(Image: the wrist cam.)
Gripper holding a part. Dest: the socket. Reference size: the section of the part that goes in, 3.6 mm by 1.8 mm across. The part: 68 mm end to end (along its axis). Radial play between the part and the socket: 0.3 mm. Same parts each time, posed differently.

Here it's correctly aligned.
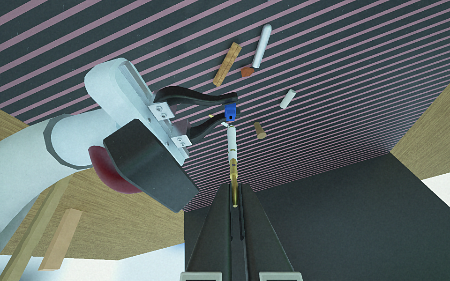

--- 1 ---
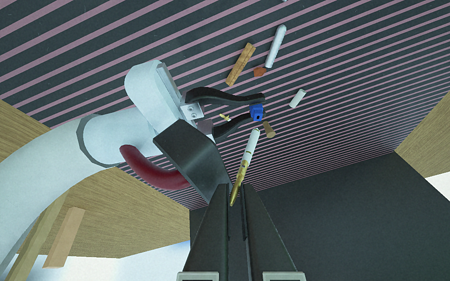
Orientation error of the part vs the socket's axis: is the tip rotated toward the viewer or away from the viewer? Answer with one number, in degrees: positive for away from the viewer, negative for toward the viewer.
7
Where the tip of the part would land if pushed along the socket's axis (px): [254, 114]

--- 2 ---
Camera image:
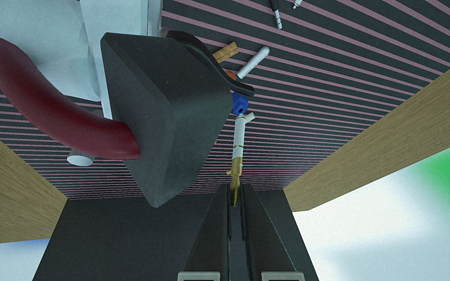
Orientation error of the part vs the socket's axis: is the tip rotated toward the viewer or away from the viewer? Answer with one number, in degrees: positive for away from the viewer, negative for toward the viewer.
-15
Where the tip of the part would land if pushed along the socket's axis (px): [240, 112]

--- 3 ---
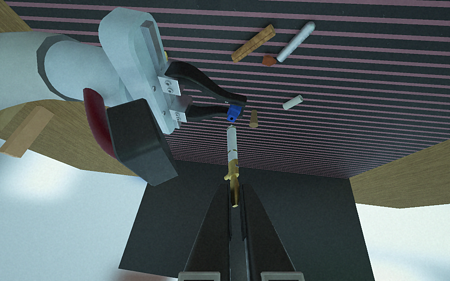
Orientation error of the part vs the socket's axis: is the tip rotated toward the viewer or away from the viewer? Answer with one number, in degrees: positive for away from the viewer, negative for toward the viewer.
13
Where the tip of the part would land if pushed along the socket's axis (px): [234, 115]

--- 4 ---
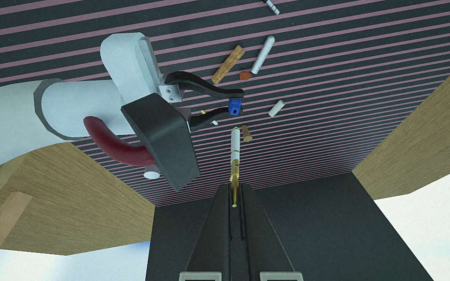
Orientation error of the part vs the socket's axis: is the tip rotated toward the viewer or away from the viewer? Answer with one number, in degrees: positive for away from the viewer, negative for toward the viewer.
2
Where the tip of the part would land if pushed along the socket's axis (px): [234, 111]

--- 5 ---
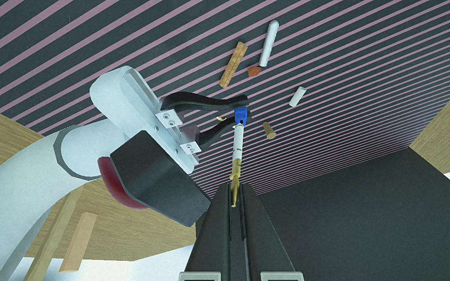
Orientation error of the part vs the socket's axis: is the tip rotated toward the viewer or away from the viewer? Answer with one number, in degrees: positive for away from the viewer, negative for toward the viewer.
-1
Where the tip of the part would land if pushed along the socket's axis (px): [239, 122]

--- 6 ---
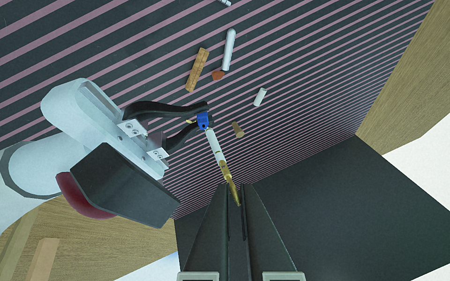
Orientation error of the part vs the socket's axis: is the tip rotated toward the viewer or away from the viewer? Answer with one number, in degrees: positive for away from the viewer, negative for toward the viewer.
0
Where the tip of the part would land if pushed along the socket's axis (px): [206, 118]
